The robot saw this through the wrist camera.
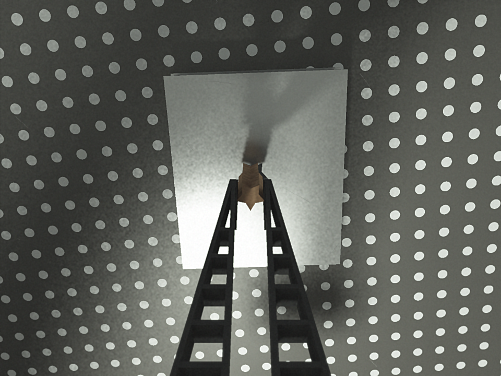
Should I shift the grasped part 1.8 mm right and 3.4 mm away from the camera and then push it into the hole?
Not yet. Tilt the grasped part's tail end 3 degrees away from the camera, pivoting on its tip. Twist it 2 degrees counterclockwise, as seen from its tail end. Then make that move, and slide it straight in.

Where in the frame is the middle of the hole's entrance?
[254, 174]

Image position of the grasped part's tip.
[250, 172]

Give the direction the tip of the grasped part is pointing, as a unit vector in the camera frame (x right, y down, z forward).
[0.00, -0.28, 0.96]

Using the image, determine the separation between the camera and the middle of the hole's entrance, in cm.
21.3 cm

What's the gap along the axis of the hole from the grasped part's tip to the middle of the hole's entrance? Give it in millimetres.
7.4 mm

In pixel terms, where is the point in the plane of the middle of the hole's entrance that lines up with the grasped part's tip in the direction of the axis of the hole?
[250, 168]
